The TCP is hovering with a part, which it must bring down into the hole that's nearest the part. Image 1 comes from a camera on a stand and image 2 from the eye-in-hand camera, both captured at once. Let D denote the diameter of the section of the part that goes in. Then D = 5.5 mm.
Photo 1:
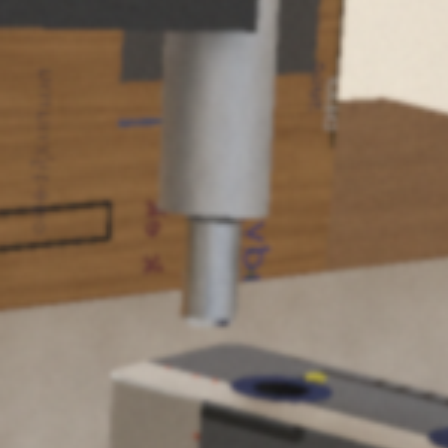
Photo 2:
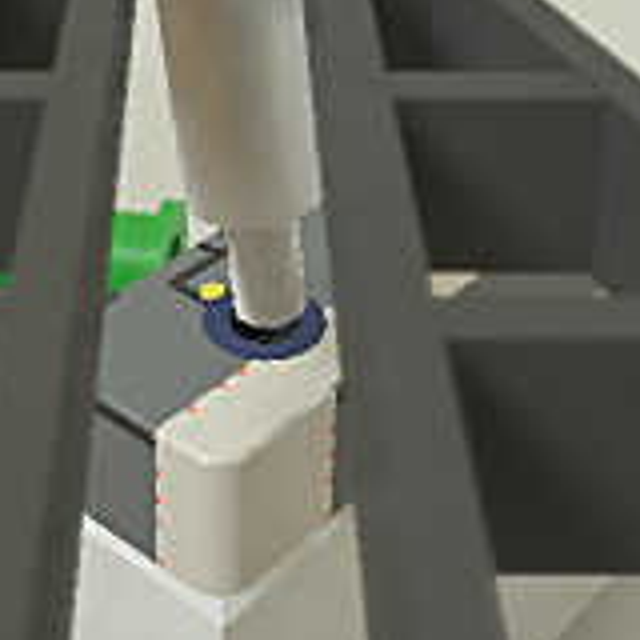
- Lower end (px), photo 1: (208, 325)
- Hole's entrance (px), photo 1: (281, 389)
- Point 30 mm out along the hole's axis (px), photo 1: (303, 87)
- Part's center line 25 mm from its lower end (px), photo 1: (219, 66)
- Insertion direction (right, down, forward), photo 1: [-0.09, 0.94, 0.32]
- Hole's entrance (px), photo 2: (264, 321)
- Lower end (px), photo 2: (272, 313)
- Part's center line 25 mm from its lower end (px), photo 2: (233, 20)
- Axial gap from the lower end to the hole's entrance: 6 mm
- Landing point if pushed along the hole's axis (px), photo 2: (270, 381)
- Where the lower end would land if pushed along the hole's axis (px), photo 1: (204, 386)

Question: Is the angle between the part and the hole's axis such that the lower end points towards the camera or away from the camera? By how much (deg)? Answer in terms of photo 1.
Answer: Towards, 7°

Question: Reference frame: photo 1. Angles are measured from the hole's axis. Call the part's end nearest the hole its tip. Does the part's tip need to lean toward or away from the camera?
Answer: It needs to lean away from the camera.

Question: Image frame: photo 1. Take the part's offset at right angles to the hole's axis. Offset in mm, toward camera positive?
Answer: 1 mm

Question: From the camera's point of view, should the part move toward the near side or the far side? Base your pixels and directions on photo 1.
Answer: Toward the far side.

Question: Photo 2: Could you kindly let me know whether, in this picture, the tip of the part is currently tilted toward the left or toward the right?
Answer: The tip is tilted toward the right.

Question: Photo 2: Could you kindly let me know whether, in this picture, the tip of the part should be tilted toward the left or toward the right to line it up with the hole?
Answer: The tip should be tilted toward the left.
